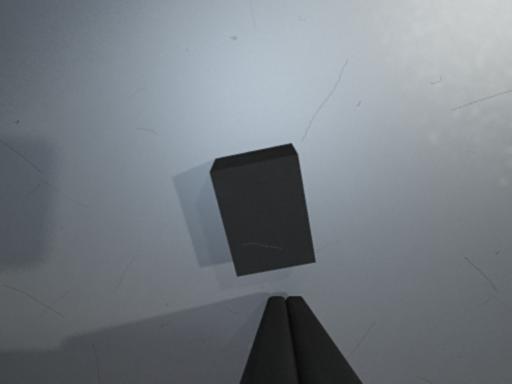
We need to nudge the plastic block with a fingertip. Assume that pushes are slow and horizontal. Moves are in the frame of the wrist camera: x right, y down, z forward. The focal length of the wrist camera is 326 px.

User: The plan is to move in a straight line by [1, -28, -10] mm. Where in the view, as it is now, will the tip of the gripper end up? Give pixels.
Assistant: [291, 232]

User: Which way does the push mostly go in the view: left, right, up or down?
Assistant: up

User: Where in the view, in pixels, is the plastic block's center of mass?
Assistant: [264, 209]

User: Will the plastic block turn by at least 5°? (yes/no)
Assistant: yes
